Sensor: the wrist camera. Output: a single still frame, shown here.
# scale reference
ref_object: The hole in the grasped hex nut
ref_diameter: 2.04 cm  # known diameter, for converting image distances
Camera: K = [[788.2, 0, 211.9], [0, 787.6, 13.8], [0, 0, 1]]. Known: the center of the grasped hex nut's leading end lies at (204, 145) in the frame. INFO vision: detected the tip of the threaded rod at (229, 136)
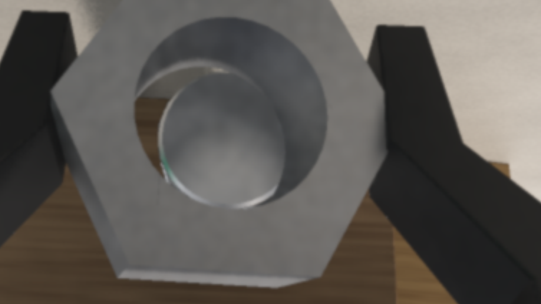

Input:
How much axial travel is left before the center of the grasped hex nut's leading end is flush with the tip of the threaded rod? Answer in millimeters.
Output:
Can't tell exactly when looking along the axis: about 5 to 17 mm. A look from the side would help.
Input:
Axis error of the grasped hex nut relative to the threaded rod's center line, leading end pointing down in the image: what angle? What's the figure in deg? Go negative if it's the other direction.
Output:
-1
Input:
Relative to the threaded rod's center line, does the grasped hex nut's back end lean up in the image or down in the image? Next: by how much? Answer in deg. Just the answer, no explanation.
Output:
Down, 1 degree
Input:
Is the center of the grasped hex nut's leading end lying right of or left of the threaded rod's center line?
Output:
Left
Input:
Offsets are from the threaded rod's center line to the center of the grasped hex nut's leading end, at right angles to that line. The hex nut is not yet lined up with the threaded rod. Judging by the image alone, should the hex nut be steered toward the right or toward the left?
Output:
Toward the right
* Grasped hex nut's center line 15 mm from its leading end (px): (228, 113)
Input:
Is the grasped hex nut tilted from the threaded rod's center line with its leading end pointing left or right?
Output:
Left
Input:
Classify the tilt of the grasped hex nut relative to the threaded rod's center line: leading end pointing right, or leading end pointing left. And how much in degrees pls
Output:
Left, 10 degrees
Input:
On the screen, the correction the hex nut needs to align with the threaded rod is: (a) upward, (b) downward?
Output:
(a) upward
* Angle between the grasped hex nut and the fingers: 73 degrees
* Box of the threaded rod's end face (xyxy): [162, 72, 295, 203]
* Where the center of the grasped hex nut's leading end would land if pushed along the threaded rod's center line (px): (205, 162)
